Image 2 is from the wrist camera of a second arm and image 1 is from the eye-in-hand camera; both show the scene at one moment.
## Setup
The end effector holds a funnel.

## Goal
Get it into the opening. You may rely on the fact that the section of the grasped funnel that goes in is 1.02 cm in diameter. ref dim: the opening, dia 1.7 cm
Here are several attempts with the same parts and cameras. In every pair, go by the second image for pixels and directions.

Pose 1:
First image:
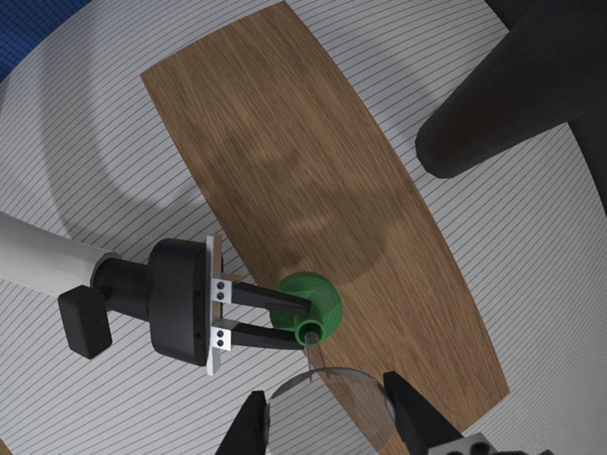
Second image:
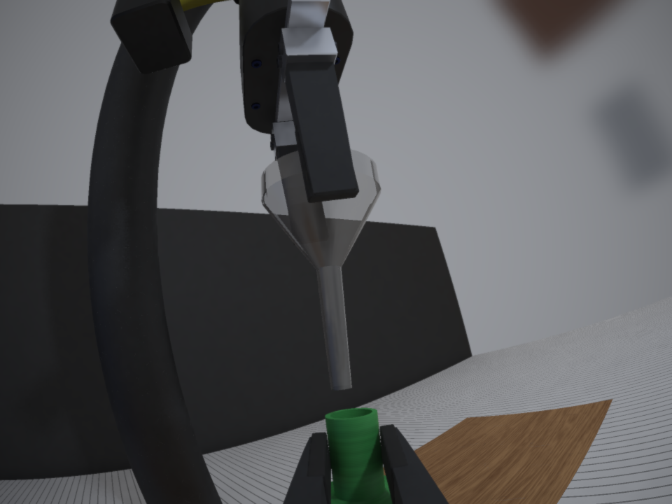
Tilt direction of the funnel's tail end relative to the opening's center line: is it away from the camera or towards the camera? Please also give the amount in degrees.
0.0 degrees

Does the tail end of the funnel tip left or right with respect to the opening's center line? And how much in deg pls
0.1 degrees right
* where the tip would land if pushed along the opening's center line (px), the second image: [344, 414]
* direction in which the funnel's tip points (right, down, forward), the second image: [0.10, 0.96, -0.26]
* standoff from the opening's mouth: 11 mm

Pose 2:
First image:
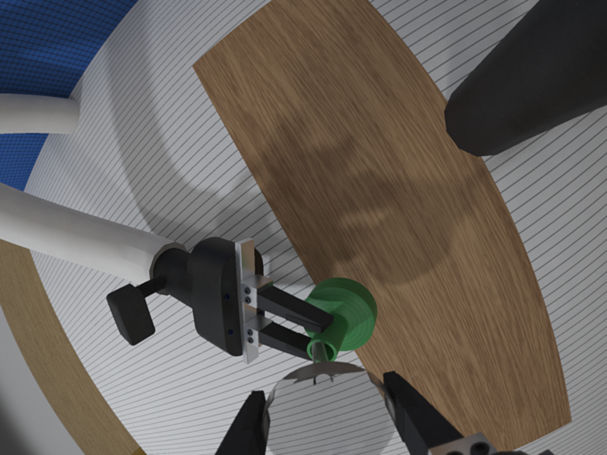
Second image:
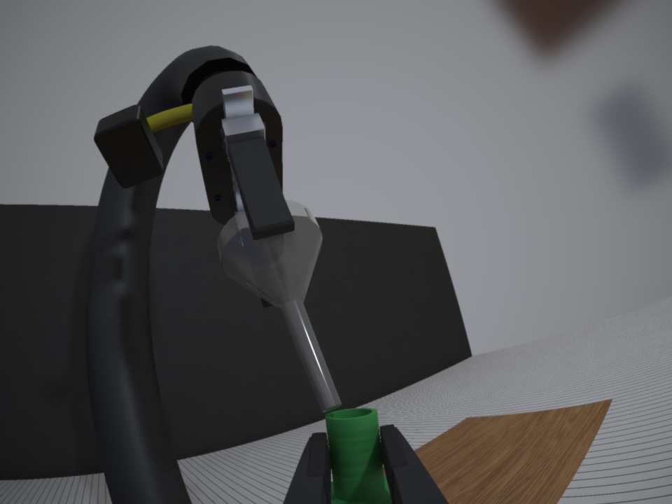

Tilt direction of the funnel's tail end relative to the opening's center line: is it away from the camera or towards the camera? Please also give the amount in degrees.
19.6 degrees away

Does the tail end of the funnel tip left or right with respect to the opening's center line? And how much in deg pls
15.9 degrees left
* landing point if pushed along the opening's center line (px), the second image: [333, 416]
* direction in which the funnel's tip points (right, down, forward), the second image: [0.37, 0.76, -0.54]
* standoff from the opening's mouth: 3 mm

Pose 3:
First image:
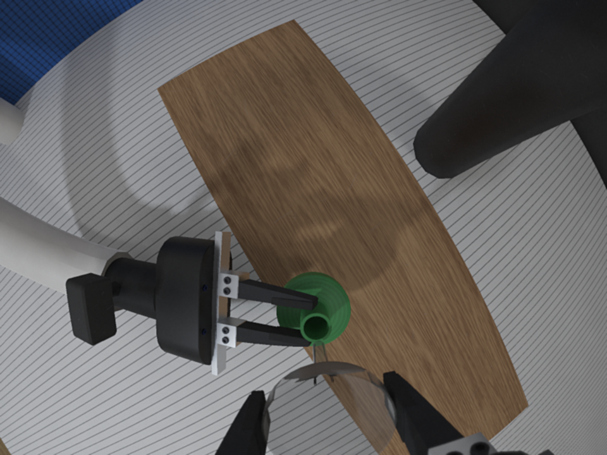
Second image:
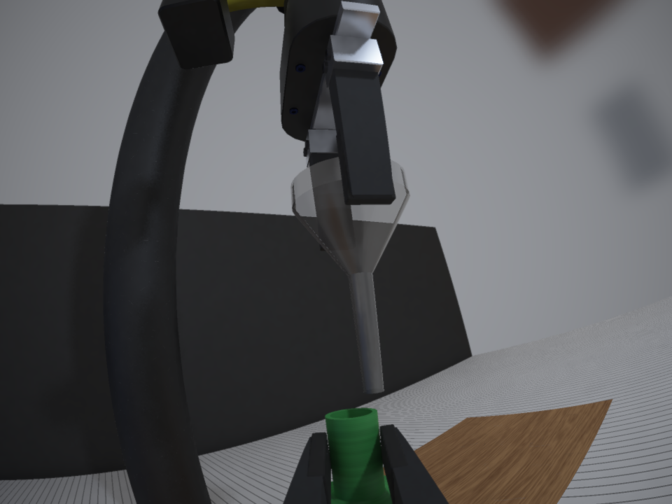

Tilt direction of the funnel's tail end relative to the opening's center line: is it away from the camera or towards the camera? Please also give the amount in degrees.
0.3 degrees towards

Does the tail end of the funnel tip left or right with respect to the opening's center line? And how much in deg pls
0.1 degrees right
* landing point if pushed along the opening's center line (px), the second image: [375, 409]
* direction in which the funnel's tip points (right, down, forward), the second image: [0.11, 0.96, -0.26]
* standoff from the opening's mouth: 7 mm

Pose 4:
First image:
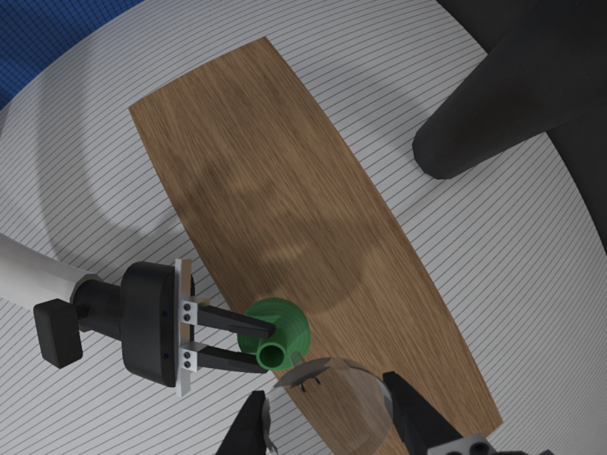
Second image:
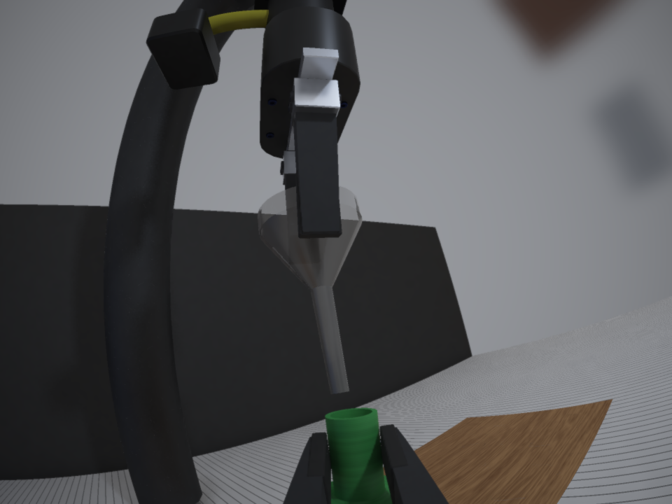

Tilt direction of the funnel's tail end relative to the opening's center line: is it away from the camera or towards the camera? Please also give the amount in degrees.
6.6 degrees away

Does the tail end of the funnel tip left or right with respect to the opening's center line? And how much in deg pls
4.2 degrees left
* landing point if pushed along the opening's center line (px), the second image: [341, 407]
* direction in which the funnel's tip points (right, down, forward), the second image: [0.18, 0.91, -0.37]
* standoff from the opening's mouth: 7 mm

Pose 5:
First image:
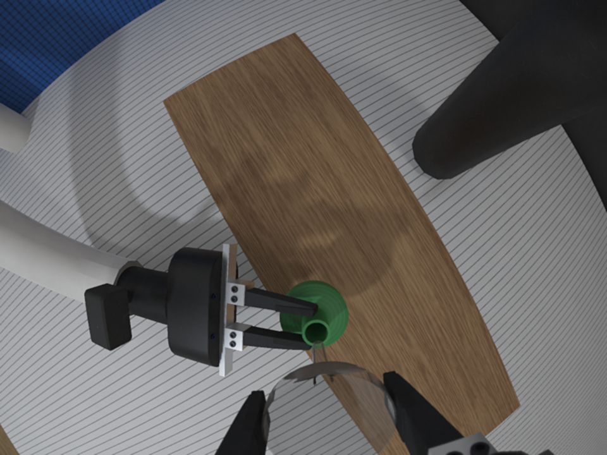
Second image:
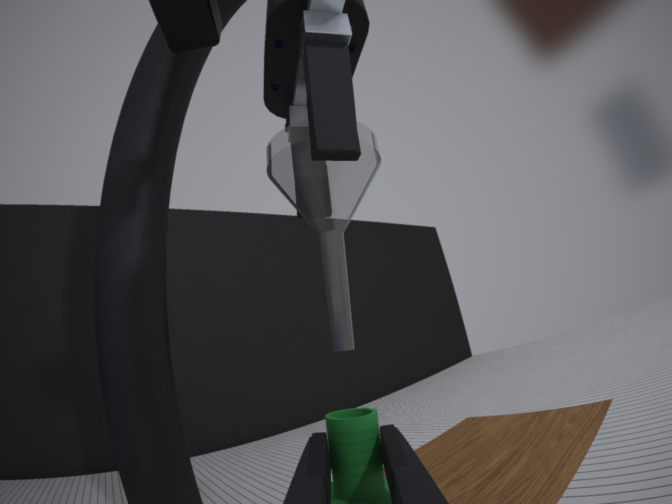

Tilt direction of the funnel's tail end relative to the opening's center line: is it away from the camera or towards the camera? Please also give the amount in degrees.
0.0 degrees

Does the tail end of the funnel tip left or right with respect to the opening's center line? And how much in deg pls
0.0 degrees
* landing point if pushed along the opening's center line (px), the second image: [351, 413]
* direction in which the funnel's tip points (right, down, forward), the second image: [0.11, 0.96, -0.26]
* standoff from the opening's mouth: 26 mm

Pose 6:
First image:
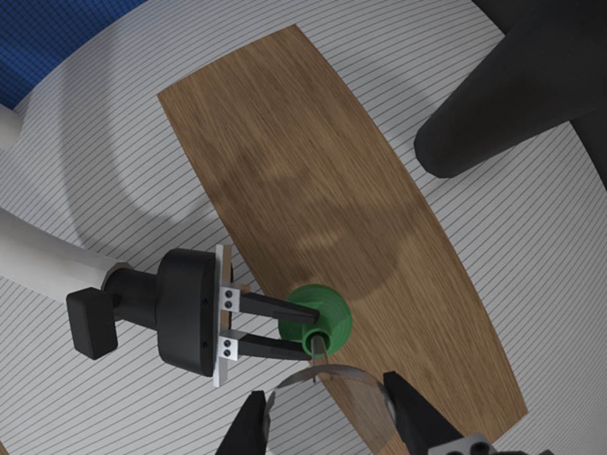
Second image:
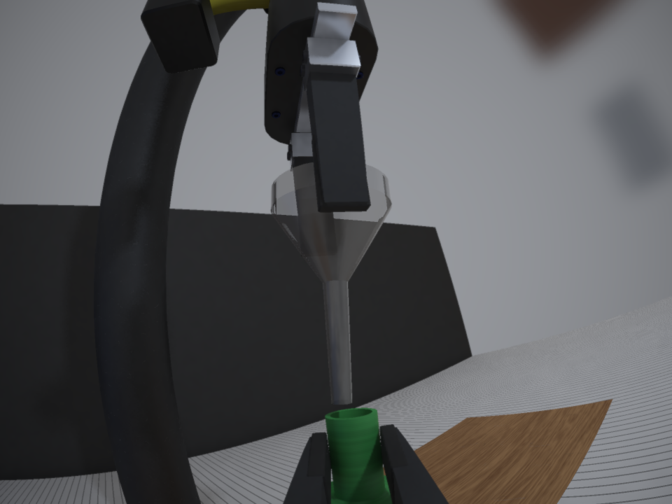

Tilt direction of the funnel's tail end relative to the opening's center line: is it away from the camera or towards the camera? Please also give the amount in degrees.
0.7 degrees away

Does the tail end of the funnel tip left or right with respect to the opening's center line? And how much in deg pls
3.1 degrees right
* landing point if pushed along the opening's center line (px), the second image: [343, 414]
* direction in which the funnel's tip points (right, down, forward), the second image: [0.05, 0.96, -0.27]
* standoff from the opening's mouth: 5 mm
